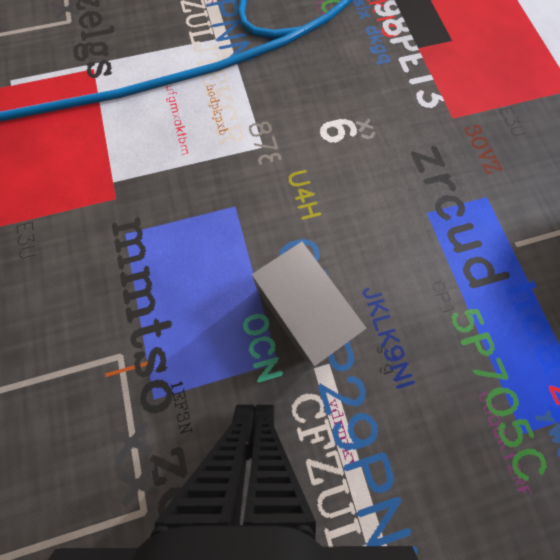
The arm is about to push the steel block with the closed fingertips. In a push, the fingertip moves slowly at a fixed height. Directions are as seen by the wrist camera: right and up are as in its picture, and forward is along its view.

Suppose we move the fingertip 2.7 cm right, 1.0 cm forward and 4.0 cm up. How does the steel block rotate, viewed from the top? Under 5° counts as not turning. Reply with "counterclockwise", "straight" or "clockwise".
counterclockwise

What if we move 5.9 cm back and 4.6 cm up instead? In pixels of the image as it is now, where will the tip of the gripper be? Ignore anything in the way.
[237, 349]

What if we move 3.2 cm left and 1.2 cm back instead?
[184, 423]

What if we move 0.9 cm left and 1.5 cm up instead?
[237, 381]
